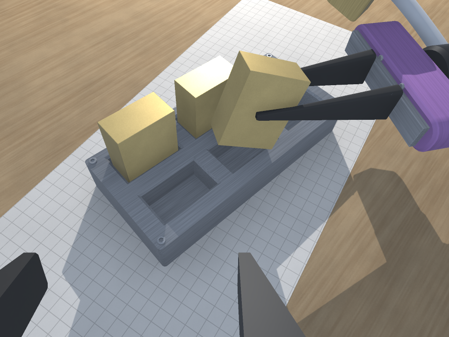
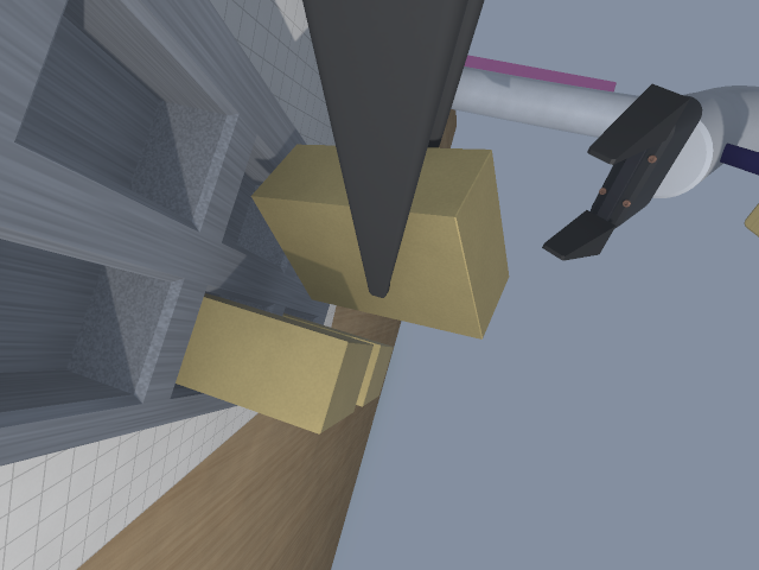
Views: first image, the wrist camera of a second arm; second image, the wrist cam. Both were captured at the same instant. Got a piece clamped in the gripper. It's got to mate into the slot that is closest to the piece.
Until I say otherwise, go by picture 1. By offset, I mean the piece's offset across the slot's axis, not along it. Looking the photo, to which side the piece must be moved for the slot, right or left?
Right

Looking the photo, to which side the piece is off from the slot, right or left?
Left

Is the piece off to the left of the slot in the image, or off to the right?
It's off to the left.

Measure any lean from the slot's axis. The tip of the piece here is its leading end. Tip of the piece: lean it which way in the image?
Right

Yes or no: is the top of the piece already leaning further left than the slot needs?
no

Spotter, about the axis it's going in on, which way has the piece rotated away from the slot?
Clockwise

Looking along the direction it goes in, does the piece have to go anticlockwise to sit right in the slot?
Yes

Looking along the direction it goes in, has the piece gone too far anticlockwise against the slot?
No

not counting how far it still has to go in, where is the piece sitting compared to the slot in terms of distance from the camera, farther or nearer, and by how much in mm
nearer, 2 mm

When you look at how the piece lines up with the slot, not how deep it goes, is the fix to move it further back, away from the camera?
Yes

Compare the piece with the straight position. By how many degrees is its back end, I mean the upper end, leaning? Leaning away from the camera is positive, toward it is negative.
+15°

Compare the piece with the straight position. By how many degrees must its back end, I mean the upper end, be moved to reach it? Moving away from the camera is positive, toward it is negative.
-15°
